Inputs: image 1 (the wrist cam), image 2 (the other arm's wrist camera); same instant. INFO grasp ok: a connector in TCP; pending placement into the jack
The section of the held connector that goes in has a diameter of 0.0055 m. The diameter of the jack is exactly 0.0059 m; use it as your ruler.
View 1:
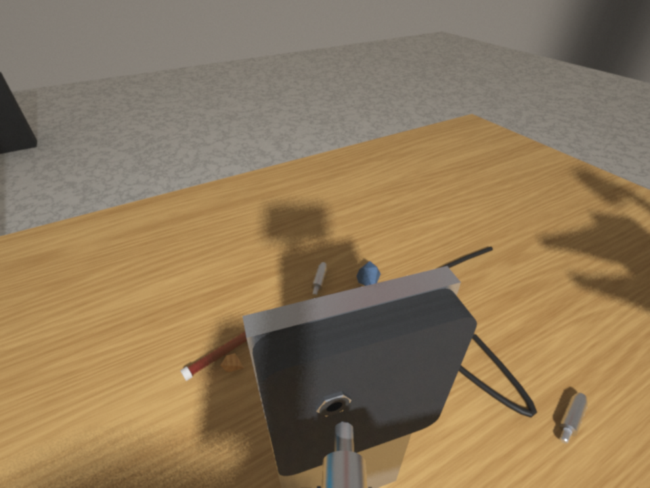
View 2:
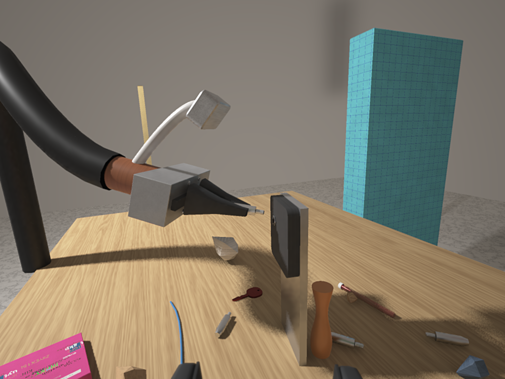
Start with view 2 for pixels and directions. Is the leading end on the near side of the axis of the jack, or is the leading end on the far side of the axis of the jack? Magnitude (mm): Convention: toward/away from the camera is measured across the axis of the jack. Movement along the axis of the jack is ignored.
2.5 mm to the near side
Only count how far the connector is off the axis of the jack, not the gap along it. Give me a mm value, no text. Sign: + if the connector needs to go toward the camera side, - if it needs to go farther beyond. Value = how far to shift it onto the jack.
-2.5
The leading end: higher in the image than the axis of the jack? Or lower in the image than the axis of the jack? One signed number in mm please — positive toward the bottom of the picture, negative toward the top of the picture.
-10.7
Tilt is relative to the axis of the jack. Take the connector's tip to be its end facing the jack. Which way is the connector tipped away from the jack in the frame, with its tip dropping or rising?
dropping
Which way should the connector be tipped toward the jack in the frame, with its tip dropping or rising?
rising
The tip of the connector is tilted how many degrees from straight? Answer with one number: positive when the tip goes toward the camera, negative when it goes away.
+16°
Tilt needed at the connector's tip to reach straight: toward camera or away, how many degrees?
Away, 16°
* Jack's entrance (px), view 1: (334, 406)
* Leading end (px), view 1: (343, 425)
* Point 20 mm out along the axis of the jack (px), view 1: (355, 468)
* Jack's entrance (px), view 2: (273, 220)
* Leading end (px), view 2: (264, 212)
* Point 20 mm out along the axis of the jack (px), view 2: (257, 222)
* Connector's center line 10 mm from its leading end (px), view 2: (256, 211)
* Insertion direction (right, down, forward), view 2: [0.98, -0.07, 0.17]
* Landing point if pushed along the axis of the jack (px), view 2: (273, 211)
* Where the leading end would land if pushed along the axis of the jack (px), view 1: (331, 391)
